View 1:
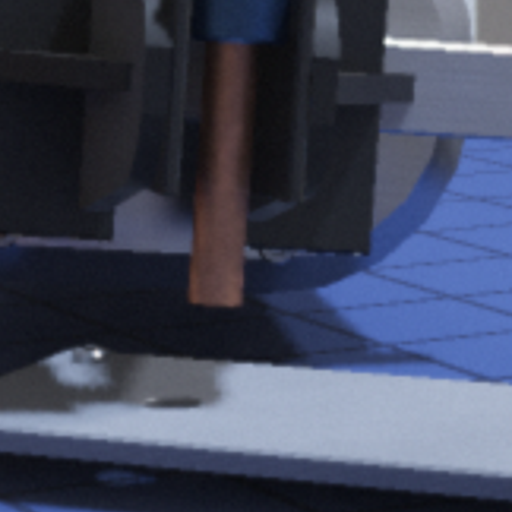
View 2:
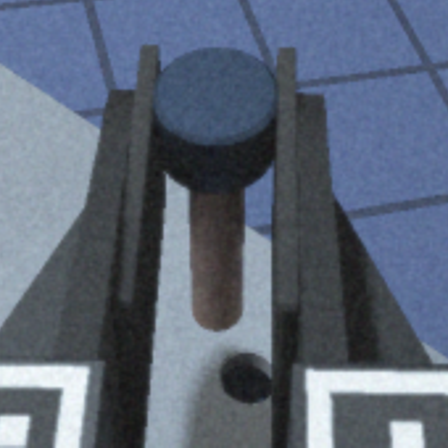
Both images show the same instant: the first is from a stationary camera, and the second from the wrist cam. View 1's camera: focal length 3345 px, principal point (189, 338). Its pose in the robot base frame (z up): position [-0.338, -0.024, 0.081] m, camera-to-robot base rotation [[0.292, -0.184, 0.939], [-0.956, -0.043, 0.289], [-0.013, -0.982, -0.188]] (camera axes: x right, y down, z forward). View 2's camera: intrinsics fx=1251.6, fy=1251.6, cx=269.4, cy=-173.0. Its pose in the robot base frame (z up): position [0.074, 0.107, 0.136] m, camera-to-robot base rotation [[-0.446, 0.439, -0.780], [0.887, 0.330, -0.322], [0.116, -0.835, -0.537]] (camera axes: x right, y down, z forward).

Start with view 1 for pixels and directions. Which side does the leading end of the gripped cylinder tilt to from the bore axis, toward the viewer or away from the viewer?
toward
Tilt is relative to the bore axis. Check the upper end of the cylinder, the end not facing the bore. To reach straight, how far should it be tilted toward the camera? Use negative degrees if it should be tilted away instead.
5°
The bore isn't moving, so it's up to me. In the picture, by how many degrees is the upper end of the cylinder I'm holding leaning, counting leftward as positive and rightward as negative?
-5°
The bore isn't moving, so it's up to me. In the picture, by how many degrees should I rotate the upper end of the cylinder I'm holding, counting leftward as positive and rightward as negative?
5°
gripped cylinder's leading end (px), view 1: (214, 302)
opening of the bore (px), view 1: (171, 402)
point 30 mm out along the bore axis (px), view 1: (167, 120)
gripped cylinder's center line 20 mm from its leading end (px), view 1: (227, 112)
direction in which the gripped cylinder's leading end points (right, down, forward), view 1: [-0.07, 0.99, 0.09]
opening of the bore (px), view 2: (249, 376)
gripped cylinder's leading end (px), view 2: (217, 307)
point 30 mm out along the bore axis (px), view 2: (281, 196)
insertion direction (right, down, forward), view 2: [-0.12, 0.84, 0.54]
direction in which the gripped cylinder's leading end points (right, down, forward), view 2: [-0.02, 0.80, 0.61]
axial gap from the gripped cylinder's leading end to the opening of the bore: 10.7 mm
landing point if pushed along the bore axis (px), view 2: (208, 367)
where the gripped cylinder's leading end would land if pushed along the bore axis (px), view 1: (215, 402)
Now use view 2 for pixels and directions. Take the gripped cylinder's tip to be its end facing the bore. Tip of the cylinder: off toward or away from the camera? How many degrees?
Away, 5°
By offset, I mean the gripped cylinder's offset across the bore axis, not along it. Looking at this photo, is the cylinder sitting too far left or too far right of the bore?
It's sitting too far left.
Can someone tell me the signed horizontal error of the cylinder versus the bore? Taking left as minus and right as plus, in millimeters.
-4.7 mm
